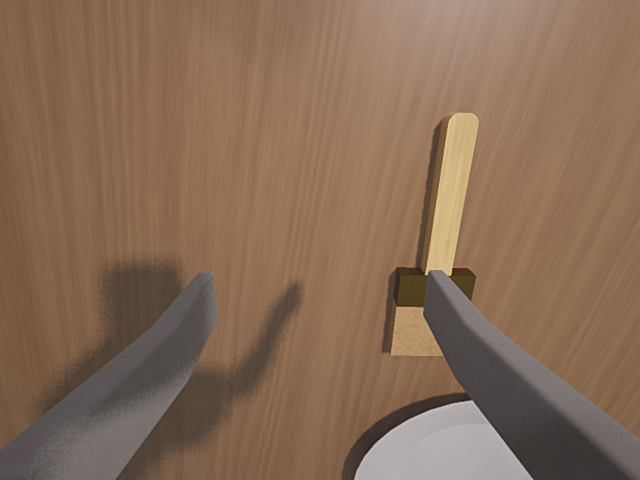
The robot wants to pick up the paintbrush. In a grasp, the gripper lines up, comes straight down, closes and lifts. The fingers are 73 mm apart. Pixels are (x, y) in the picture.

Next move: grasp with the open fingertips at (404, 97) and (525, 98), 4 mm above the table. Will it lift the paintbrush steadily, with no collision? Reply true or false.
false
